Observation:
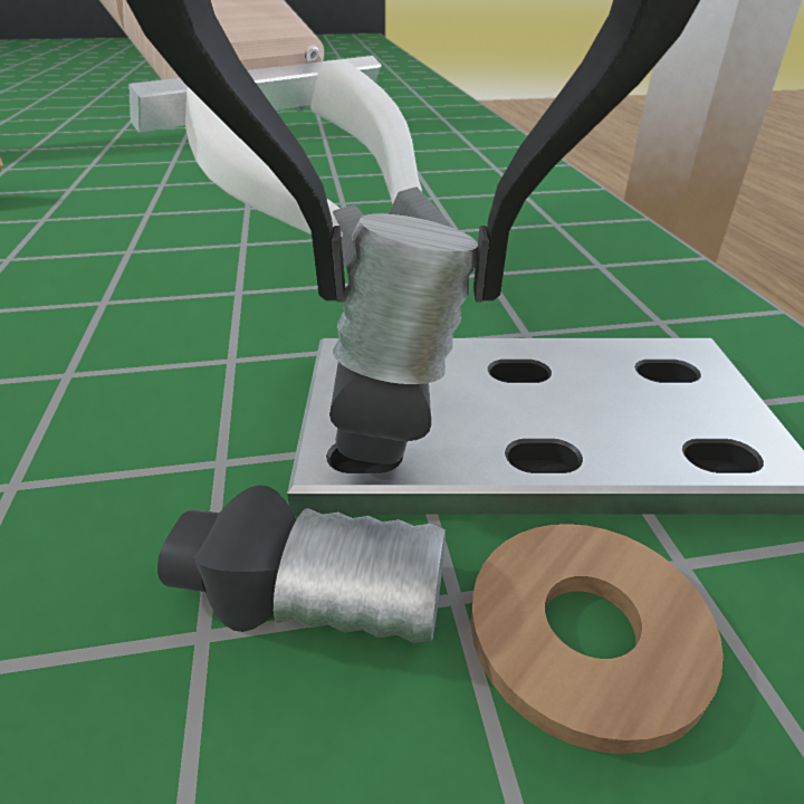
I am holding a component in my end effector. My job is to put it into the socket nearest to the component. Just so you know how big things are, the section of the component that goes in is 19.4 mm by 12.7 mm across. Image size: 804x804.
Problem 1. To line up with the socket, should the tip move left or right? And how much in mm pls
1 mm left
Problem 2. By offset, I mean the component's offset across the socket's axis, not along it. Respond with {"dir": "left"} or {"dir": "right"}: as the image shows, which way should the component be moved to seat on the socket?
{"dir": "left"}
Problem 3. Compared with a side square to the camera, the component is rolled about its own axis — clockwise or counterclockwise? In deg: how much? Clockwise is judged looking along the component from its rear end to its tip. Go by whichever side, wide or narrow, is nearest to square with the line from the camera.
6 degrees counterclockwise
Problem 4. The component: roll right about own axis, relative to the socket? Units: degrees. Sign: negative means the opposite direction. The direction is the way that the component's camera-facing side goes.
0
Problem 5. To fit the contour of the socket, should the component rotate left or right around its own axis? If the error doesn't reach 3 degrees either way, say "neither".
neither
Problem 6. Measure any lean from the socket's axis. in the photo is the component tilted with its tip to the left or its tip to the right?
left
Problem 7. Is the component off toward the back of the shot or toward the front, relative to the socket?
Toward the front
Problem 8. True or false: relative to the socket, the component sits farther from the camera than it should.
False
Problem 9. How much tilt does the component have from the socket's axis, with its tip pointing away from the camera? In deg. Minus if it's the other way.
0
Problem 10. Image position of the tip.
[369, 447]
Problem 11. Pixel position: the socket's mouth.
[364, 455]
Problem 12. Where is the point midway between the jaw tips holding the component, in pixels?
[409, 295]
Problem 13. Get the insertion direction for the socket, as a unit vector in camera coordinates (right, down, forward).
[0.00, 0.81, 0.59]
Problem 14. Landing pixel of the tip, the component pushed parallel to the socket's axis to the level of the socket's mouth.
[370, 459]
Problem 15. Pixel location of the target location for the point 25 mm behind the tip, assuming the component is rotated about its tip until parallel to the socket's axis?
[366, 371]
